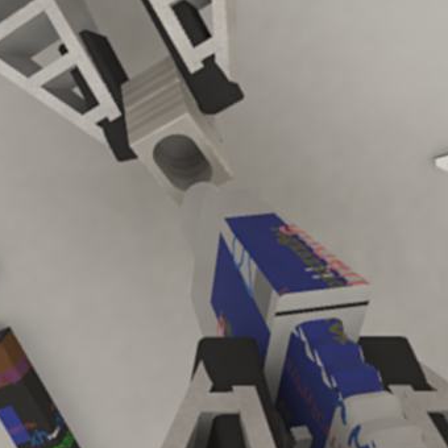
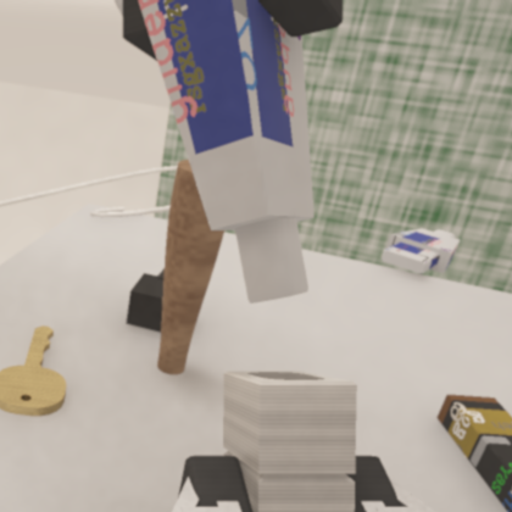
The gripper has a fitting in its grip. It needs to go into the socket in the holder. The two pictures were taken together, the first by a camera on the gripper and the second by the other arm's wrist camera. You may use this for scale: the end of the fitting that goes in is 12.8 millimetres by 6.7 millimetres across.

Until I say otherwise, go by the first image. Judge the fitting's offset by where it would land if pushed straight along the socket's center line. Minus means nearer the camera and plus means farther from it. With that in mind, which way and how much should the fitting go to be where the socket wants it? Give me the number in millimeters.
-2.8 mm
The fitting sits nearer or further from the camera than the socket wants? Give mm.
Further, 2.8 mm.
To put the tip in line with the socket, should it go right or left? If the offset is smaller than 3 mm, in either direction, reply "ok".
ok
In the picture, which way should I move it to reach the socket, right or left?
left
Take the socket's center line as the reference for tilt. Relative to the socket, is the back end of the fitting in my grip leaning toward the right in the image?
Yes
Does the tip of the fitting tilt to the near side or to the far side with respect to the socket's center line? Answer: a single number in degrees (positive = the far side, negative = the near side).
3
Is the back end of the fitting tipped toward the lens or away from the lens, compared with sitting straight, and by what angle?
Toward the lens, 3°
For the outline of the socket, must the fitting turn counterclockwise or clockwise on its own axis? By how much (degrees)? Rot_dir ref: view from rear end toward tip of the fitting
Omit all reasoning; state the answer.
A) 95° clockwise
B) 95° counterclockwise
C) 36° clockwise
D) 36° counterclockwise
D
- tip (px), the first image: (198, 210)
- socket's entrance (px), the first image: (183, 163)
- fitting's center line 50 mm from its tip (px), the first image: (326, 425)
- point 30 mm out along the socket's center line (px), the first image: (208, 273)
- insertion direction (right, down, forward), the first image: [-0.02, -0.63, 0.77]
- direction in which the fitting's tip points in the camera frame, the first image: [-0.18, -0.54, 0.82]
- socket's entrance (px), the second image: (284, 375)
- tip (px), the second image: (279, 297)
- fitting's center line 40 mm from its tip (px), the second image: (229, 24)
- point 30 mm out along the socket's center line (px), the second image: (287, 163)
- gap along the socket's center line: 11.2 mm
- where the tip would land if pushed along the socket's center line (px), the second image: (278, 374)
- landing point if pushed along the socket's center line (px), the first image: (189, 173)
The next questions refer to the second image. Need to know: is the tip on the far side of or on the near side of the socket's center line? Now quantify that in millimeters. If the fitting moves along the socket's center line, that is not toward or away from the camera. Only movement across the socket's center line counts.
far side, 2.8 mm
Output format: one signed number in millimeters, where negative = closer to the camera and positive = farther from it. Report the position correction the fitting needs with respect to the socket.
-2.8
